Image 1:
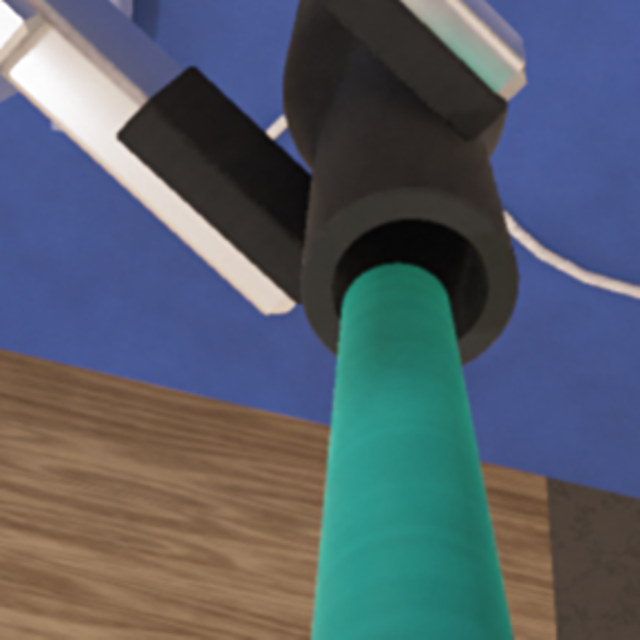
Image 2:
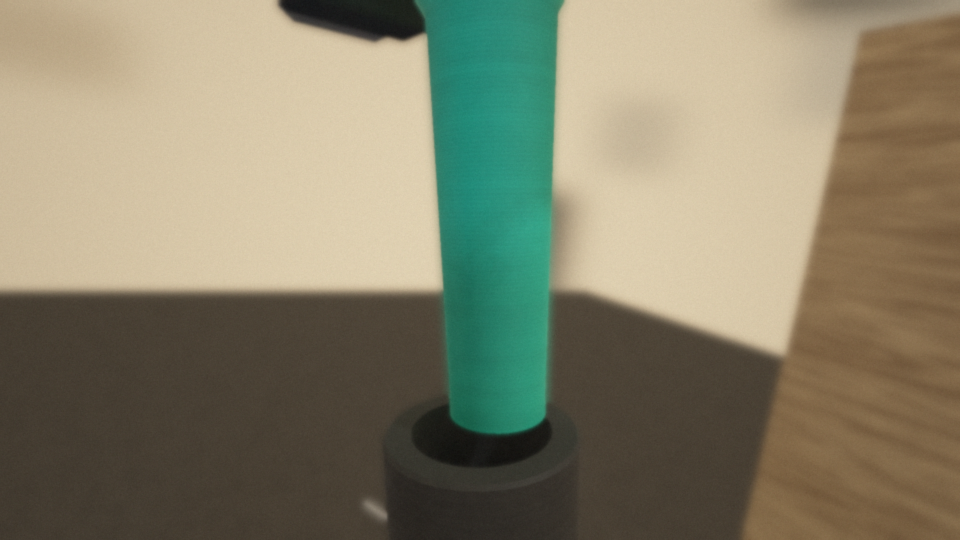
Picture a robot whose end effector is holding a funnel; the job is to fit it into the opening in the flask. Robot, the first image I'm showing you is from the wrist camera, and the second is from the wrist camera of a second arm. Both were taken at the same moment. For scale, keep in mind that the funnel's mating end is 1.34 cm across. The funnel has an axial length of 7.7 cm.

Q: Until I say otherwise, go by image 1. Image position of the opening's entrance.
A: (410, 289)

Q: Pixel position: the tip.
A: (396, 311)

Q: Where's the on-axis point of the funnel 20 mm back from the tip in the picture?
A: (402, 449)

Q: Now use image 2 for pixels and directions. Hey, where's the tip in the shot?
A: (497, 410)

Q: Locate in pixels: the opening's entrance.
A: (481, 428)

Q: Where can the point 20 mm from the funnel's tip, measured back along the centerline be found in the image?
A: (494, 234)

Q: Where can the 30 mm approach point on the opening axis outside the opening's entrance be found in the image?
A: (474, 160)

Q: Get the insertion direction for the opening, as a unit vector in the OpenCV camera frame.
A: [0.02, 0.99, 0.15]

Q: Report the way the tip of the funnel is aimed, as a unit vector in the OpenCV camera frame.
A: [0.02, 0.99, 0.14]

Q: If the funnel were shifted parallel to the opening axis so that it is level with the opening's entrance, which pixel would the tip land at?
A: (497, 428)

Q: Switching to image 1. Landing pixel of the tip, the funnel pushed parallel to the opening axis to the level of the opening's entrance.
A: (395, 298)

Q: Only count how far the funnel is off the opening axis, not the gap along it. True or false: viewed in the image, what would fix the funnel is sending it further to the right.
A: True

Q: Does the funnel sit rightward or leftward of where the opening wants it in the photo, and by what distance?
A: Leftward, 1.6 mm

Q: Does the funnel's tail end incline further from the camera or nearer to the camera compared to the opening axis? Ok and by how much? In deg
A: 0 degrees

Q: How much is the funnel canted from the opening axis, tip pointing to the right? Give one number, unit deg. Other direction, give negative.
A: 0

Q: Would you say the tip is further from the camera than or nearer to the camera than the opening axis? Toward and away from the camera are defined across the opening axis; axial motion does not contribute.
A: Further

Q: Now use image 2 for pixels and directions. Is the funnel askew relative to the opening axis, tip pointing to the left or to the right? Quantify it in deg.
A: 0 degrees

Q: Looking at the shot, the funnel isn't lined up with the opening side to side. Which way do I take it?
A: Left

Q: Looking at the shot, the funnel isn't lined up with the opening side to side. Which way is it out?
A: Right
